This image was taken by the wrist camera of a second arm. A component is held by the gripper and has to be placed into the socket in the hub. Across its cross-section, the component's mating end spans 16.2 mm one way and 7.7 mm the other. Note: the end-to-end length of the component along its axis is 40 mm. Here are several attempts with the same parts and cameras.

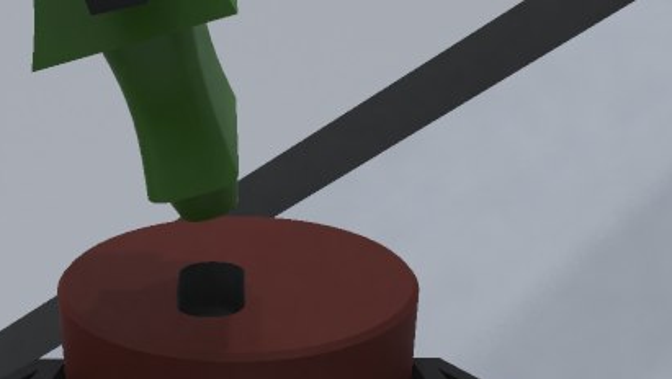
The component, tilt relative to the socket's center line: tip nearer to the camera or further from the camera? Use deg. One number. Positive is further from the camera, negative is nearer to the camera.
7
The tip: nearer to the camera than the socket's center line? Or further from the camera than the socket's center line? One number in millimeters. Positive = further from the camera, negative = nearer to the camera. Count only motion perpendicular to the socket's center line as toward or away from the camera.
0.0
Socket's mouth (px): [211, 287]

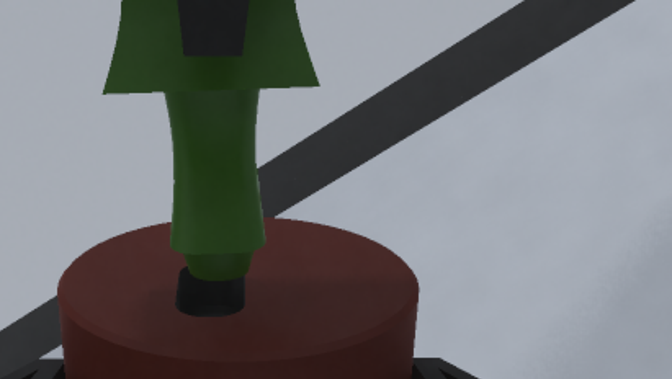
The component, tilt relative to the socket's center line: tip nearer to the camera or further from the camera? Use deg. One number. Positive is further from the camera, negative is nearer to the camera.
3
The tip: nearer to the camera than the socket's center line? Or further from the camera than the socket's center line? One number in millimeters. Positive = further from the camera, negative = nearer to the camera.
-4.2
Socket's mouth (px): [211, 287]

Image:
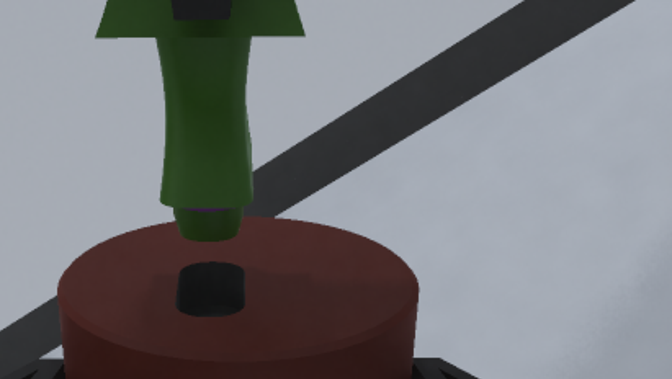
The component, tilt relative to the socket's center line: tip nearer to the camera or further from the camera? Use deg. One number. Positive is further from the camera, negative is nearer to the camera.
0
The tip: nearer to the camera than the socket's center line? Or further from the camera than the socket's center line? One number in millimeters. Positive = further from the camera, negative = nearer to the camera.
0.0
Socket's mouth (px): [211, 287]

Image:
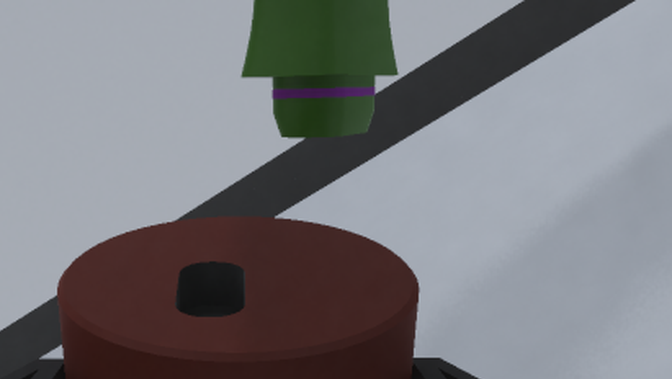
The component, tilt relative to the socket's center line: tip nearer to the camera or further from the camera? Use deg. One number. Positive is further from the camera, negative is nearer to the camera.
-13
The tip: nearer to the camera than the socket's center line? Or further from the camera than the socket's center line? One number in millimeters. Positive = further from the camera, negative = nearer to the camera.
-2.3
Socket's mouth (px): [211, 287]

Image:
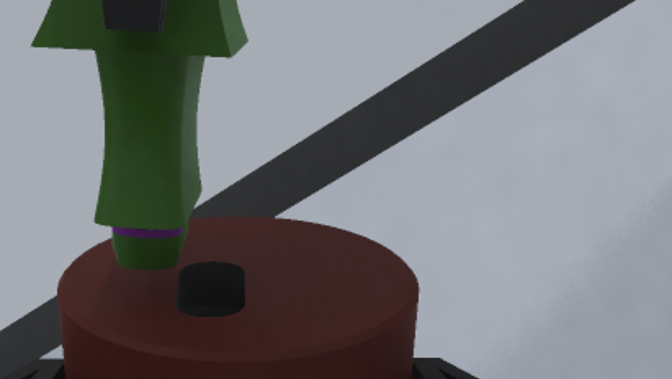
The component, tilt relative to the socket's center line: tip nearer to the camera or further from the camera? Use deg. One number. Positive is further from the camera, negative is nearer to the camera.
-8
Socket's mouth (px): [211, 287]

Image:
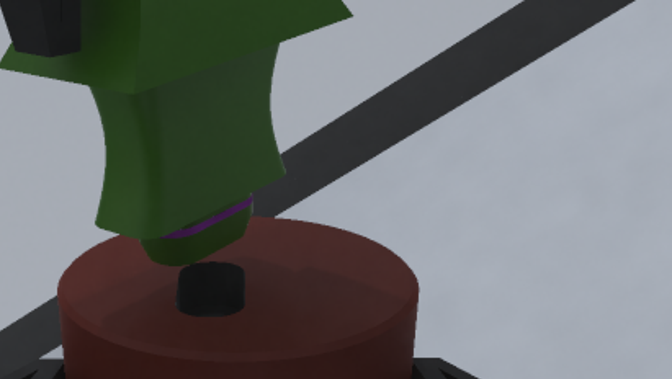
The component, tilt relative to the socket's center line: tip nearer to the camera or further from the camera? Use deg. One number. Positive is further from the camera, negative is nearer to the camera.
2
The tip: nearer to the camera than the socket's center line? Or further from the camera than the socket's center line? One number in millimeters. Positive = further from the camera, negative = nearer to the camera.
2.8
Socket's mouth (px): [211, 287]

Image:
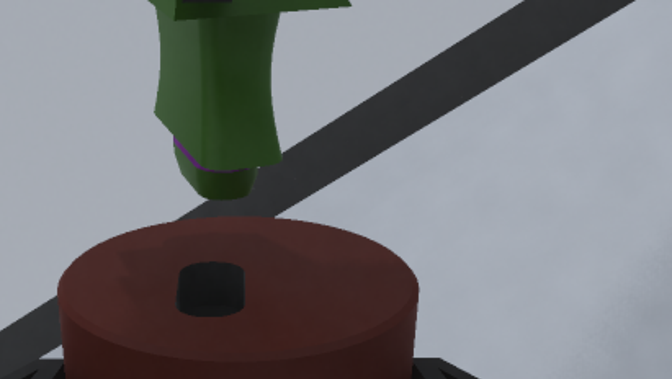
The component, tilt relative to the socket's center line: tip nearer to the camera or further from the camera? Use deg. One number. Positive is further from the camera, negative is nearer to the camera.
2
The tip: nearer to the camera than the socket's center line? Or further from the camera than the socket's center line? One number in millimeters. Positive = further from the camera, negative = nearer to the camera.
12.5
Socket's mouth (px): [211, 287]
